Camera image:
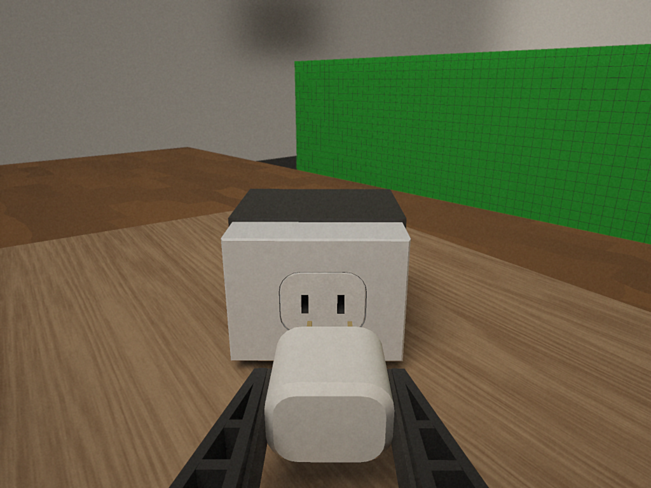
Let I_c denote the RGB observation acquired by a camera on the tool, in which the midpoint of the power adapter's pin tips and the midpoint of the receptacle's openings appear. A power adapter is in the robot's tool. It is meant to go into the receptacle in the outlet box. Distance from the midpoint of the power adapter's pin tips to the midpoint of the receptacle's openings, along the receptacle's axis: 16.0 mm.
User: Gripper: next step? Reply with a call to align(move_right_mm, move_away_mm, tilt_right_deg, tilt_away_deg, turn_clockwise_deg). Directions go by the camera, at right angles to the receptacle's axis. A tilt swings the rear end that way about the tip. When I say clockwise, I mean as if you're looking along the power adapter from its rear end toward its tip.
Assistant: align(-2.5, -0.6, 0, 0, 0)
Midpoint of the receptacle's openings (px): (322, 304)
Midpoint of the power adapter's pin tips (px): (329, 329)
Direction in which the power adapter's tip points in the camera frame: [0.00, -0.34, 0.94]
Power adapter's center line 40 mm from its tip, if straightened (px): (329, 415)
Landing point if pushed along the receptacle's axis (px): (329, 305)
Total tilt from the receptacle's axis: 0 degrees
